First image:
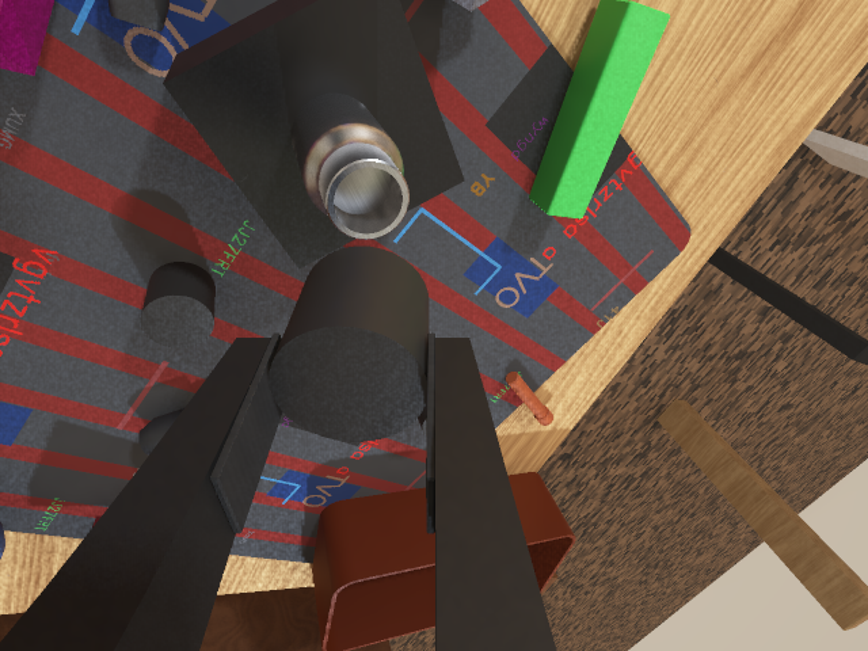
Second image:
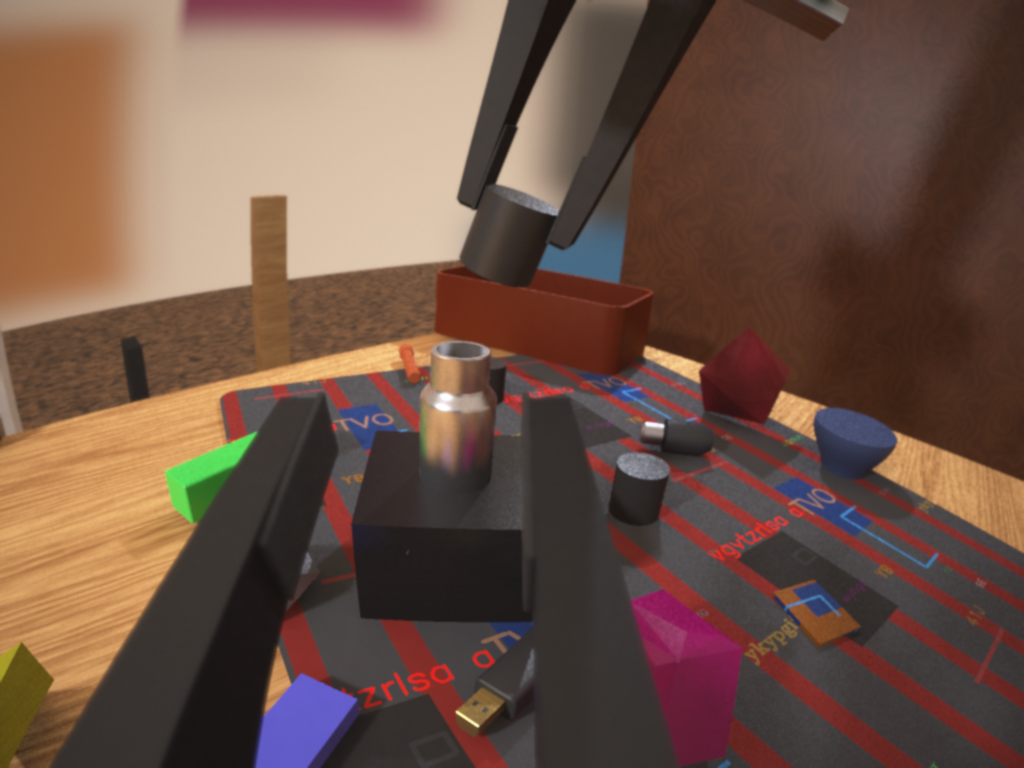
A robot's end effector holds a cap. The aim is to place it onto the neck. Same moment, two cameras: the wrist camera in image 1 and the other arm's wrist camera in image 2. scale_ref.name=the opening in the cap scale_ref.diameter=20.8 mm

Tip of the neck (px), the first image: (368, 202)
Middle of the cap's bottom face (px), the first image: (367, 301)
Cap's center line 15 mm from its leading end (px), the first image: (357, 350)
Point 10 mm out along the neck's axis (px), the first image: (379, 221)
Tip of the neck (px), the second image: (461, 349)
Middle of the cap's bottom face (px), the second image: (495, 269)
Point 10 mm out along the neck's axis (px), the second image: (462, 319)
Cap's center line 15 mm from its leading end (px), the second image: (512, 226)
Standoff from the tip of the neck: 25 mm
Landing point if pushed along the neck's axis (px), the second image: (489, 345)
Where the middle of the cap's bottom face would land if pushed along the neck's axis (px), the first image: (344, 241)

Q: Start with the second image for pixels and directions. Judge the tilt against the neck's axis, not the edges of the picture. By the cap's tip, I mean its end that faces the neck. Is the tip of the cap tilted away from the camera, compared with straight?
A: Yes

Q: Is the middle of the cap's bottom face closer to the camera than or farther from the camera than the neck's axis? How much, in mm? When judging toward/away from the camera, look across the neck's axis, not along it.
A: 6 mm farther

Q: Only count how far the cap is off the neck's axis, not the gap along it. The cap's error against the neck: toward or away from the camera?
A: Away

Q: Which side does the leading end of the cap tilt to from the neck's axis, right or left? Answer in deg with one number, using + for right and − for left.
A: -16

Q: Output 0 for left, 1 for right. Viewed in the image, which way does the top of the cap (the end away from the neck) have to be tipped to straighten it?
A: 0

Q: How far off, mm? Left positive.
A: -9 mm

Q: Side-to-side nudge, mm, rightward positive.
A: -9 mm

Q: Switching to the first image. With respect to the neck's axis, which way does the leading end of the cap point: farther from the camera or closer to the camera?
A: Farther
